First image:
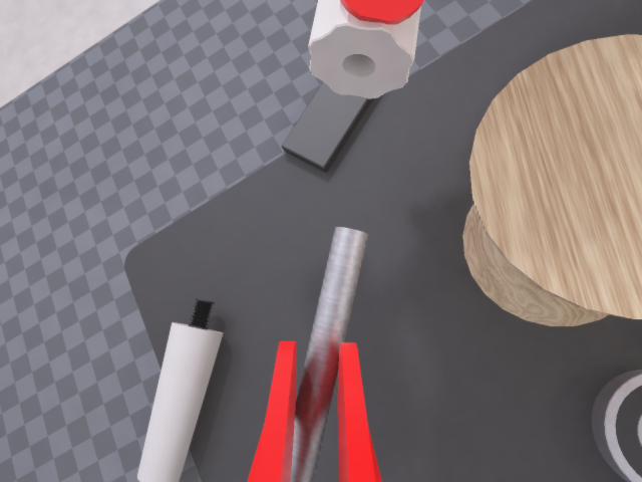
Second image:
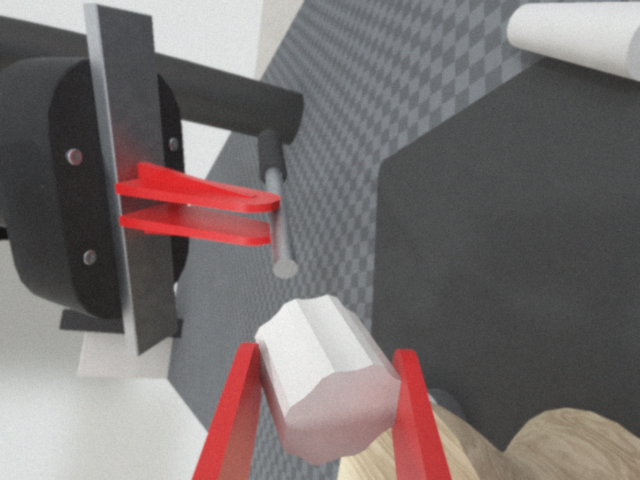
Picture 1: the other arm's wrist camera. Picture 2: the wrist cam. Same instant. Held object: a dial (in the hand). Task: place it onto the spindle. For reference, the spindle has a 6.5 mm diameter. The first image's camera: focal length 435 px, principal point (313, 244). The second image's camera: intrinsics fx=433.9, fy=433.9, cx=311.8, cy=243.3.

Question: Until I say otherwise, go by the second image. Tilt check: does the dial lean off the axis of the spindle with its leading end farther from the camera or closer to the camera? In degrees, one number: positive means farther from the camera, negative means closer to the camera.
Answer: 1
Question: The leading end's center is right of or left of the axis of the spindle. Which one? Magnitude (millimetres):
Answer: right, 2.4 mm
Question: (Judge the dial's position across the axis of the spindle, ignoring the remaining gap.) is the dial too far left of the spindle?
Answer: no
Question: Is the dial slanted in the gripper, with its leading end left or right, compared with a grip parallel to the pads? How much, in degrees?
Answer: left, 23°
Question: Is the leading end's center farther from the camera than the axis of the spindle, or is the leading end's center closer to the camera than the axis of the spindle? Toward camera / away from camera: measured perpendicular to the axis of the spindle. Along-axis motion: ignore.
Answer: closer
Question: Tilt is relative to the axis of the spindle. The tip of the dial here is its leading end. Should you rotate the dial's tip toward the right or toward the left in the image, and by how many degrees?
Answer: Toward the right, 13°
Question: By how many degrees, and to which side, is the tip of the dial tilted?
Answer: 13° to the left
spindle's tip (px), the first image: (351, 230)
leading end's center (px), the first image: (359, 66)
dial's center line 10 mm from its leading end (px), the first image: (365, 26)
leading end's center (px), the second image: (306, 340)
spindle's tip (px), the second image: (285, 268)
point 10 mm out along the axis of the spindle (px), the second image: (288, 291)
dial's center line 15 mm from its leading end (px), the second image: (335, 397)
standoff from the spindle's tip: 33.2 mm
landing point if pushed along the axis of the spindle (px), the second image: (292, 250)
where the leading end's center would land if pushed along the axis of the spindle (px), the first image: (322, 225)
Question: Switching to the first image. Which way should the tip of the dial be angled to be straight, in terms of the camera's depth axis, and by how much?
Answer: Away from the camera, 13°
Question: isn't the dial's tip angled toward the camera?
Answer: yes
